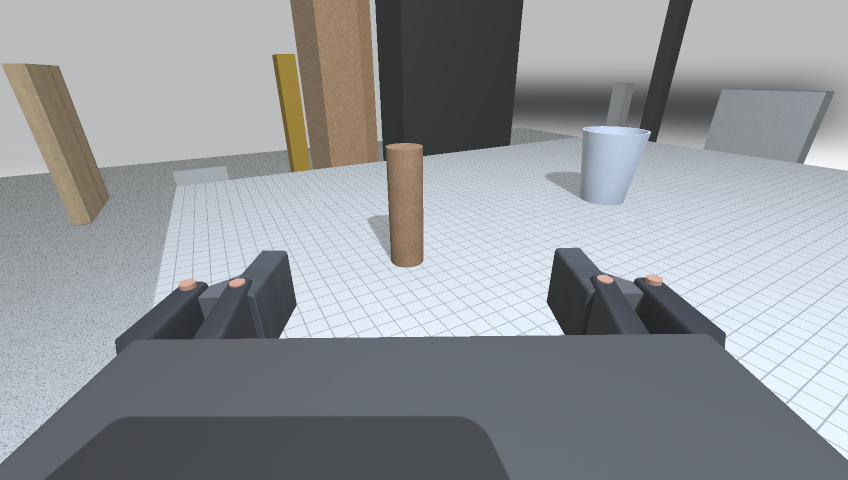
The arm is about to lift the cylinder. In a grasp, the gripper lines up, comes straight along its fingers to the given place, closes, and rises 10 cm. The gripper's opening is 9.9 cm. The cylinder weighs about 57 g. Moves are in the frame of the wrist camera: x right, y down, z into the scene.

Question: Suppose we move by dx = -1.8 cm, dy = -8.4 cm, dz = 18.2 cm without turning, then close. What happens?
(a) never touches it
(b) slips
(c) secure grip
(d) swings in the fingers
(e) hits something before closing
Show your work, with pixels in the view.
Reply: Open fingertips: [347, 162] and [458, 161]
Their height above the table: 9.9 cm
Way in: clear.
The fingers overlap it by 1.3 cm from their tips.
Width at the pads: 3.1 cm
Once gripped, the pads press on it about 15° from head-on.
Weight: about 57 g
Center of mass: [405, 206]
The pads can hold that.
Answer: c
